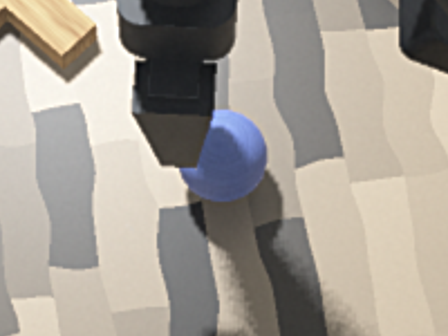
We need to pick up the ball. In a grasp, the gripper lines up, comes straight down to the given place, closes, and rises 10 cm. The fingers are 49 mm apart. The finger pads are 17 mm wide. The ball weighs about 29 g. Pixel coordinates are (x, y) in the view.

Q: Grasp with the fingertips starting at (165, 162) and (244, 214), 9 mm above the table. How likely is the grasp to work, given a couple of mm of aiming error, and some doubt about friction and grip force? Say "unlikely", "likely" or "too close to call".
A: likely
